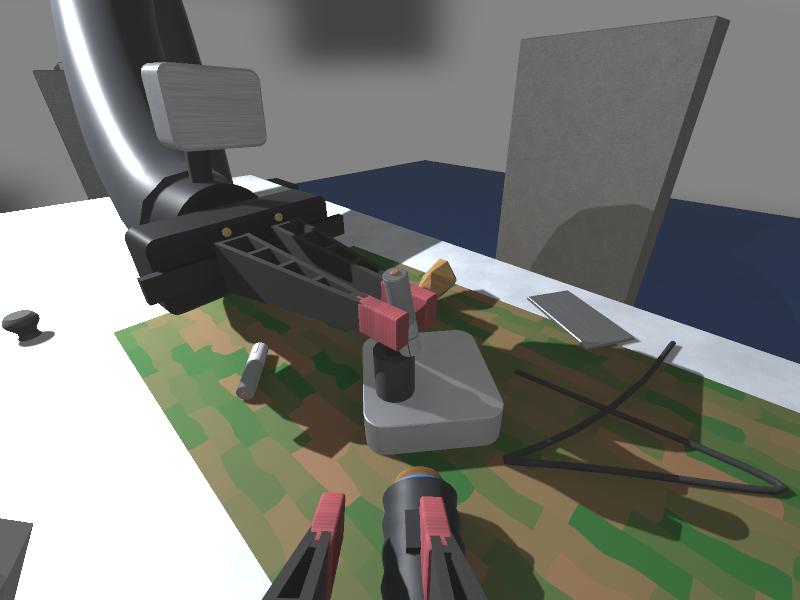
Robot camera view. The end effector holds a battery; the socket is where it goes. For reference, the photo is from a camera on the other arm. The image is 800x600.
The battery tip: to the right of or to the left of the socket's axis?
right

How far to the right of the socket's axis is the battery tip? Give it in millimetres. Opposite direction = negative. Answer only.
+8.1

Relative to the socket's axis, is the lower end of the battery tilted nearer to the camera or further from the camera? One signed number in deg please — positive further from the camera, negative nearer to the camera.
+8.0

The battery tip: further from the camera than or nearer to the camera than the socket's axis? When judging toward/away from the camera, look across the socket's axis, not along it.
nearer

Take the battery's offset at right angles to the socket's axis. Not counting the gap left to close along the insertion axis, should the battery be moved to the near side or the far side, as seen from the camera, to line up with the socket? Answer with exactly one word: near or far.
far

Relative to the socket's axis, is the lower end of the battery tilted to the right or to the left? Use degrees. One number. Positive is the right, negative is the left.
+8.0

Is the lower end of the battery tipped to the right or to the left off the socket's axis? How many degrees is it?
8.0 degrees right

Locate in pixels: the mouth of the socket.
x=393, y=349

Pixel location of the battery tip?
x=410, y=349

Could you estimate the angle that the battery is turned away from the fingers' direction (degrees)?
87.4

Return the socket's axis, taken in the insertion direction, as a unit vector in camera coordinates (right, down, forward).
[0.02, 0.87, 0.50]

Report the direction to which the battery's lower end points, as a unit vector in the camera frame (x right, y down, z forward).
[0.16, 0.78, 0.61]

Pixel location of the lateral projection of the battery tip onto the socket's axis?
x=393, y=343

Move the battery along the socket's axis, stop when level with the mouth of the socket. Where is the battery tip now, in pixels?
x=410, y=355

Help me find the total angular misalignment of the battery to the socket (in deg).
11.3
